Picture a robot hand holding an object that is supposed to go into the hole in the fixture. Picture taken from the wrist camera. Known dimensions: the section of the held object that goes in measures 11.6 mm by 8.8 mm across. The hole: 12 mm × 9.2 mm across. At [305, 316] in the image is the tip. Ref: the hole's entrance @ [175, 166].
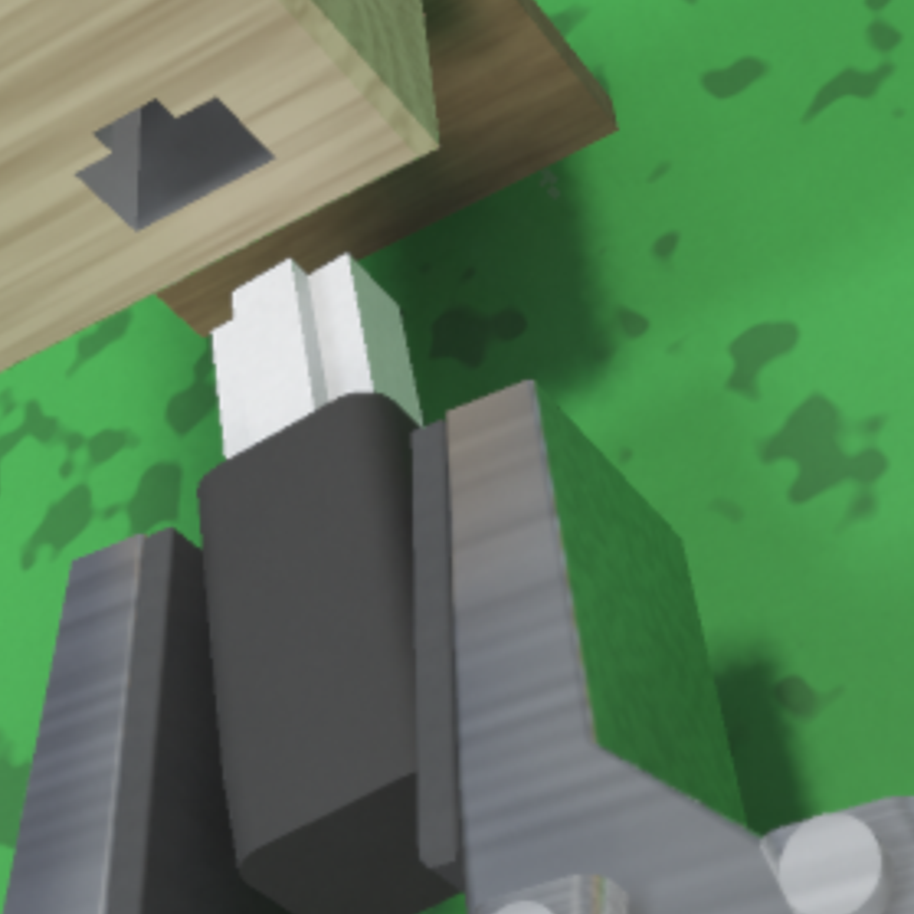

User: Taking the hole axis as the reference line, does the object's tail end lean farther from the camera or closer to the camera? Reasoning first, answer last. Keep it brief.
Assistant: If it were straight, the object would be seen about 47° from end-on
It's seen about 45° from end-on
Its tail end leans 47 - 45 = 2° closer to the camera, so its tip points farther from the camera
So: closer
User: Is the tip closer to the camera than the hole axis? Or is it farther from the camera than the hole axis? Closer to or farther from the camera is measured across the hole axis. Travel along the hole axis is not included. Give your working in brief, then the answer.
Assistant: Tip at [305, 316], hole at [175, 166]
Gap along the axis ≈ 3.6 mm
Pushed straight in, it lands at [303, 279]
Its miss has a component of 116.0 px farther from the camera
Scale that way ≈ 10.13 px/mm
Offset = 116.0 / 10.13 = 11.5 mm
So: farther
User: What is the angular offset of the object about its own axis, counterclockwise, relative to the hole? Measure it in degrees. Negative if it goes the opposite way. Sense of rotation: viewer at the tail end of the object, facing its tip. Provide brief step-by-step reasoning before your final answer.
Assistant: Across its tip, its midline runs from [238, 354] to [372, 277]
Matched to the hole, that would run from [238, 354] to [372, 277]
So it's rolled about 0°
So: 0
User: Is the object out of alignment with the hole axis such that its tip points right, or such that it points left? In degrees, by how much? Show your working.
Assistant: Tip at [305, 316]
30 mm back along its center line: [360, 668]
If it were straight, that would be at [323, 683]
The difference has a component of 37.4 px right
At about 16.67 px/mm, that's 37.4 / 16.67 = 2.2 mm
Its tail end leans asin(2.2 / 30) = 4° that way, so its tip points left
So: 4 deg left
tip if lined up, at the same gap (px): [174, 202]
